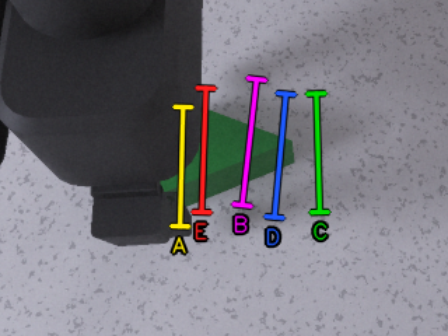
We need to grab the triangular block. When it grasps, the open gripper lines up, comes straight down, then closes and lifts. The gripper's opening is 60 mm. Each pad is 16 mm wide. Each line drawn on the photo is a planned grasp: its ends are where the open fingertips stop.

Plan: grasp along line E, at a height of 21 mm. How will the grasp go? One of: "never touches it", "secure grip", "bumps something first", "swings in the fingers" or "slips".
secure grip
